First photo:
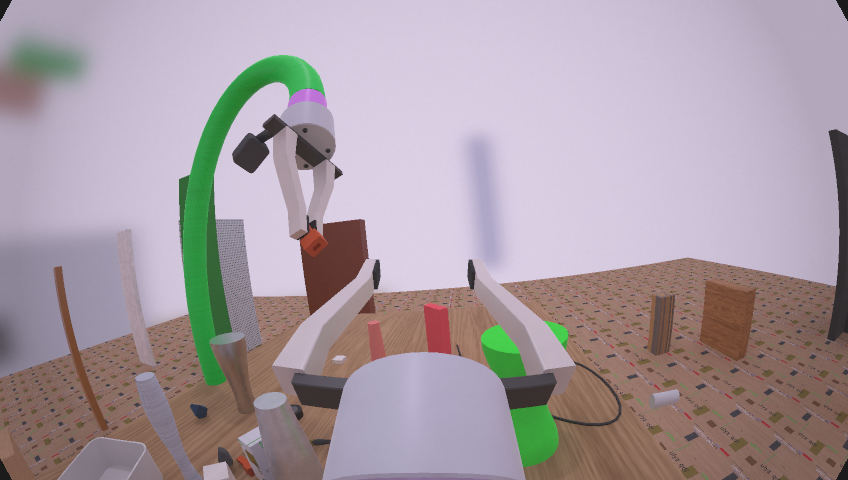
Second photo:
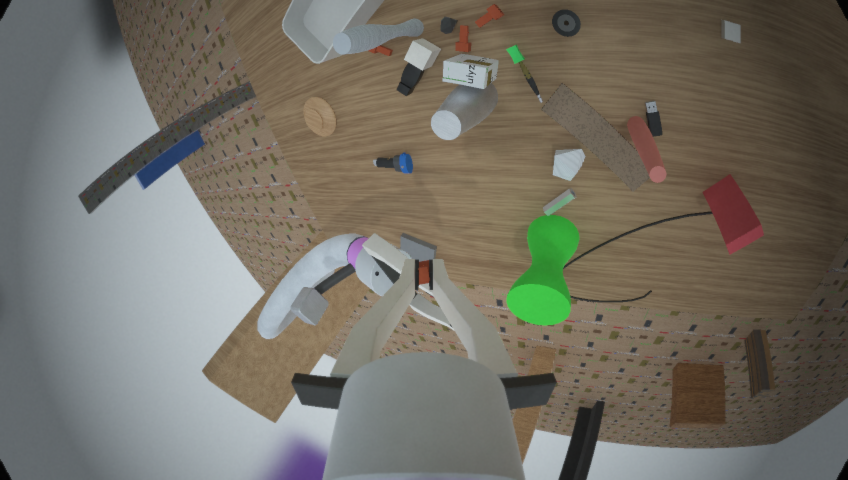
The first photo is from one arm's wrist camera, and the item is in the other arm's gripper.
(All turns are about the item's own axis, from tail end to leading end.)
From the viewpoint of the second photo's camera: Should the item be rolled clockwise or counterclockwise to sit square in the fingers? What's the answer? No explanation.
Clockwise
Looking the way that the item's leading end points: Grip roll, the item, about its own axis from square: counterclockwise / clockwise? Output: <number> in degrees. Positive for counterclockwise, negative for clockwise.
10
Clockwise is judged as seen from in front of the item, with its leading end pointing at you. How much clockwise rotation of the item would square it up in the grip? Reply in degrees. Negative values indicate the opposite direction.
-10
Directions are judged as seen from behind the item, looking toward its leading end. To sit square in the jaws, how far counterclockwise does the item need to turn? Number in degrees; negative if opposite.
-10
